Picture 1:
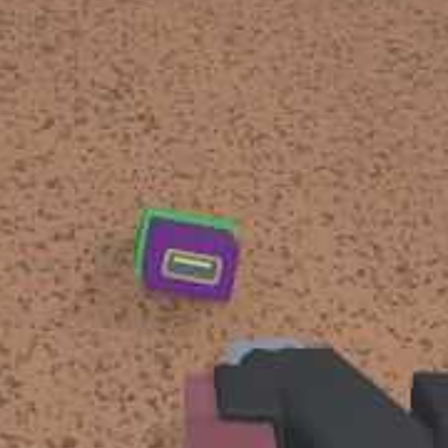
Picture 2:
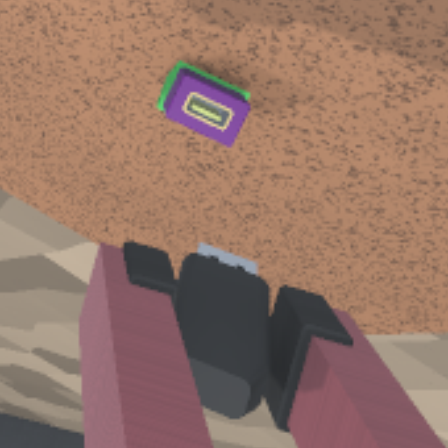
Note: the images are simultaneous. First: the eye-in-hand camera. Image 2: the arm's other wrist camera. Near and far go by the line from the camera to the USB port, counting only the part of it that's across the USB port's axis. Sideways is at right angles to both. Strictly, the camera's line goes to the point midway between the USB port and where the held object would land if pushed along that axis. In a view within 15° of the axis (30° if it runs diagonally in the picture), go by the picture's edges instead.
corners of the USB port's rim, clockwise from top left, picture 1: x=169, y=251, x=218, y=260, x=214, y=281, x=165, y=272
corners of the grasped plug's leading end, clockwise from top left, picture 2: x=200, y=241, x=257, y=262, x=251, y=283, x=194, y=261
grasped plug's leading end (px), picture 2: x=225, y=262
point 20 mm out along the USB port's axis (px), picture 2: x=215, y=127
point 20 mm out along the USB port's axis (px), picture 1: x=201, y=292
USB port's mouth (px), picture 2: x=208, y=111
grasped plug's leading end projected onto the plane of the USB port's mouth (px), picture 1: x=201, y=218
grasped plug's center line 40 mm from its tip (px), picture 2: x=212, y=358

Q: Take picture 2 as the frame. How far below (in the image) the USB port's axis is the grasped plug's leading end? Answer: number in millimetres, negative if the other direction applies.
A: 11.2

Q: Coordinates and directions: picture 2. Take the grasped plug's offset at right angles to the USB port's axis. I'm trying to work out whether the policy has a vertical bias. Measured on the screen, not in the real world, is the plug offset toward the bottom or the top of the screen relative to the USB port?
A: Bottom
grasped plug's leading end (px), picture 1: x=262, y=351

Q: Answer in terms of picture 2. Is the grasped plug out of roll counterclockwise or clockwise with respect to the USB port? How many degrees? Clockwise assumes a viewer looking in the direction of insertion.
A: counterclockwise, 10°

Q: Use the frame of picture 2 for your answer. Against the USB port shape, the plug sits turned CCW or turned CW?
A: CCW

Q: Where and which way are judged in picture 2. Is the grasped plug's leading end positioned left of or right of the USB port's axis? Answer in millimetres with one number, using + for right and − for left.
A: -5.2

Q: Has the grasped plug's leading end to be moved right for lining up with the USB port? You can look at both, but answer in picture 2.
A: yes
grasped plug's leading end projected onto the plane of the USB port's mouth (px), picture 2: x=190, y=146

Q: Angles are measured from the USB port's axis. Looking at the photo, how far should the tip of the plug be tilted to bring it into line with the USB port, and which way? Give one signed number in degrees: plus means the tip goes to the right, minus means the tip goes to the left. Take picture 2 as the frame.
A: -10°

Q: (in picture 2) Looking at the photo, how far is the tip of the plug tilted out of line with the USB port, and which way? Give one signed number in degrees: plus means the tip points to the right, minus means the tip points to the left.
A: 10°

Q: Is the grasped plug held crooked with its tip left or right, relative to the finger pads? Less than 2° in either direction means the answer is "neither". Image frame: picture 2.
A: right
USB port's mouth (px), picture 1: x=192, y=266
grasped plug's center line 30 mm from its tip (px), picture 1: x=334, y=424

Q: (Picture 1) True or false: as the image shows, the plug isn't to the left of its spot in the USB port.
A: True

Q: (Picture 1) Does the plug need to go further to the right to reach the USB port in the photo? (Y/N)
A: N
